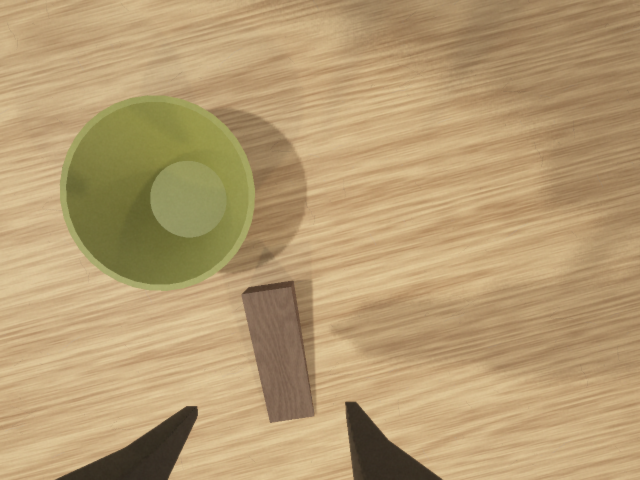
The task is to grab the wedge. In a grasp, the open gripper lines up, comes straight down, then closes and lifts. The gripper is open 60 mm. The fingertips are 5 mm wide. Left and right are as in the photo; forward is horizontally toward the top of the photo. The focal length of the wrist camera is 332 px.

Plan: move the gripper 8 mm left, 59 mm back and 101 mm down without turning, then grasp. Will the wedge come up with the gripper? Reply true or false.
true

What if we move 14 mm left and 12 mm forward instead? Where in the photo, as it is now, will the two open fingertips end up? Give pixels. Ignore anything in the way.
(161, 381) and (310, 376)

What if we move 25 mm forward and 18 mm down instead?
(210, 335) and (342, 331)
